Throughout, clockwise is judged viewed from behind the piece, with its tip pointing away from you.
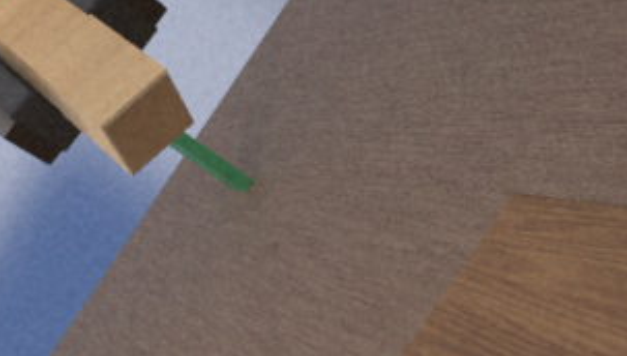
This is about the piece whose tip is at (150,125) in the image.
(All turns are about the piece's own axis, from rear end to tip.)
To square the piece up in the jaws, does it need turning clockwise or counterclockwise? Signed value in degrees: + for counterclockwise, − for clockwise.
-16
